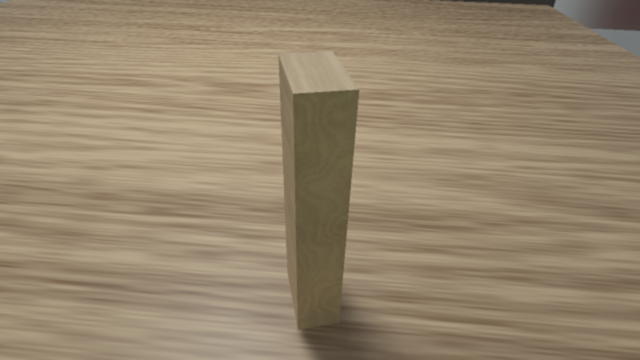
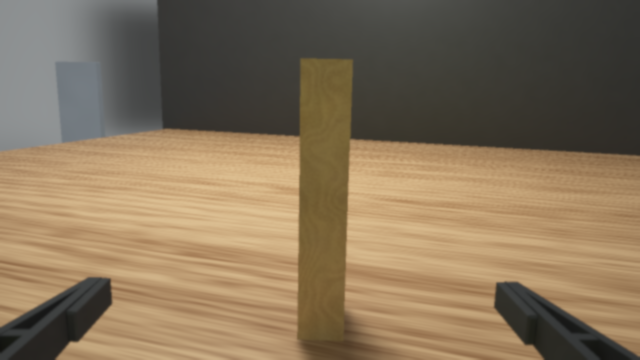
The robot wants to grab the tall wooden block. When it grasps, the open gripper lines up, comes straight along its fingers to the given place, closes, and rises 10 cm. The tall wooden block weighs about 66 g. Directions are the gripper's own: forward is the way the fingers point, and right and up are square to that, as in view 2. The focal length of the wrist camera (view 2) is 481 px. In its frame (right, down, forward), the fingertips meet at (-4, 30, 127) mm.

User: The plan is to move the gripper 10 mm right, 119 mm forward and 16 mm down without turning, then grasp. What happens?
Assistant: It's held firmly, and lifts cleanly.

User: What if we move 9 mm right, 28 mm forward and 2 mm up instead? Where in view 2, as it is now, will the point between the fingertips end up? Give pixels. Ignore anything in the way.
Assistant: (334, 249)

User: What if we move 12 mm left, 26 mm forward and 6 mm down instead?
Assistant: (269, 273)

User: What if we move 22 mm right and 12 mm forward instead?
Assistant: (382, 275)

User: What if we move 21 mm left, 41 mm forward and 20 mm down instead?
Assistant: (245, 295)

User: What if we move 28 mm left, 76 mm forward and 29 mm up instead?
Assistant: (239, 144)

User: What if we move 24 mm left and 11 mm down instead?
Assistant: (213, 328)

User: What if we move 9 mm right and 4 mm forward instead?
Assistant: (339, 285)
